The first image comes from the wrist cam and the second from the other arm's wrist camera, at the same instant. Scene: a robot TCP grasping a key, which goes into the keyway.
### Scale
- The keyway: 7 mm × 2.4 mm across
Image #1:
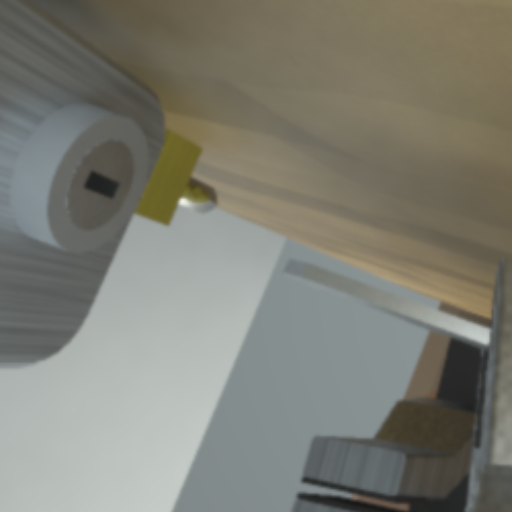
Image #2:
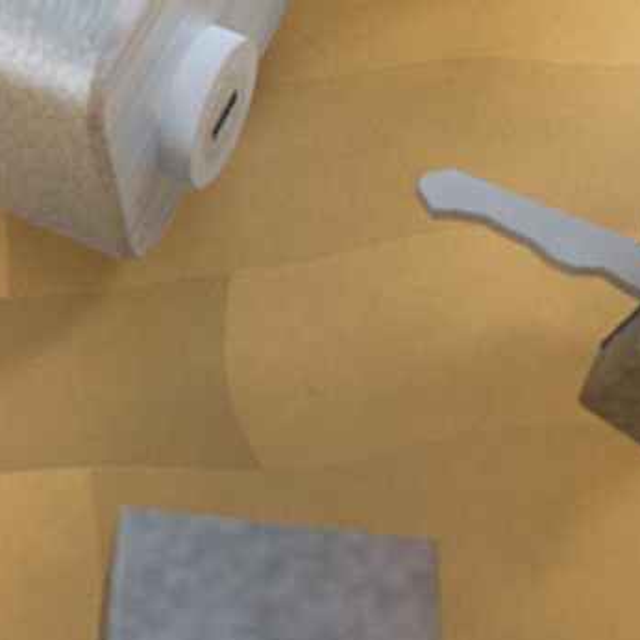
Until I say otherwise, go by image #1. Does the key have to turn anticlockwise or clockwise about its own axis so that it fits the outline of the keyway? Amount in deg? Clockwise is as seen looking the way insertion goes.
Anticlockwise, 7°
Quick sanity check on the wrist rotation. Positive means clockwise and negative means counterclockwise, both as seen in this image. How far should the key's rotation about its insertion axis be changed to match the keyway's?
-7°
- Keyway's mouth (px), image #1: [102, 185]
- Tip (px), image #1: [287, 267]
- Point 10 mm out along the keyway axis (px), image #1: [175, 211]
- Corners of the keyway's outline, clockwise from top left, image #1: [90, 170], [120, 182], [112, 199], [82, 187]
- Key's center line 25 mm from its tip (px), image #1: [465, 332]
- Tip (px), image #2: [419, 185]
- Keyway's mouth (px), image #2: [224, 114]
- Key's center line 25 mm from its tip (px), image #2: [614, 263]
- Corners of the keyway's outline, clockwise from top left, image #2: [236, 87], [236, 99], [212, 142], [211, 131]
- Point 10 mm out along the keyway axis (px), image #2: [297, 144]
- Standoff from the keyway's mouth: 26.3 mm
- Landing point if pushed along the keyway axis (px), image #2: [223, 106]
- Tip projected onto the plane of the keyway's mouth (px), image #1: [96, 197]
